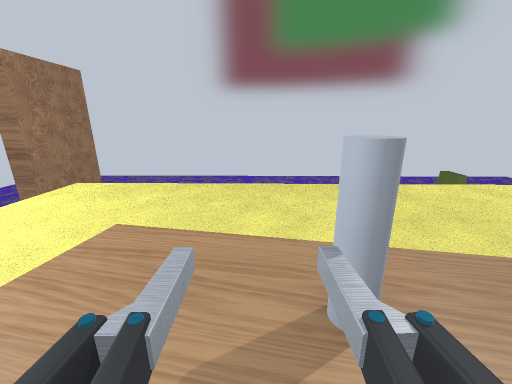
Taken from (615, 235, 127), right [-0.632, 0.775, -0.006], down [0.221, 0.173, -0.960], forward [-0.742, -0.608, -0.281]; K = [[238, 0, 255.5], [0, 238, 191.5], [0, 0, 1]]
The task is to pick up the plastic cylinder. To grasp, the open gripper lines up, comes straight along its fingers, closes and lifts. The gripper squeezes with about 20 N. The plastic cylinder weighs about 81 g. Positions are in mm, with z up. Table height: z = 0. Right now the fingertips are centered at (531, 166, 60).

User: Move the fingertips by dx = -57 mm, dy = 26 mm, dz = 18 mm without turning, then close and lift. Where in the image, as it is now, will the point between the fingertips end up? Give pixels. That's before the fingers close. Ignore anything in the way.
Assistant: (347, 207)

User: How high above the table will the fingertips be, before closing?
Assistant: 77 mm

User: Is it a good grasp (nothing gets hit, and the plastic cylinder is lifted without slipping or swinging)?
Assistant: Yes
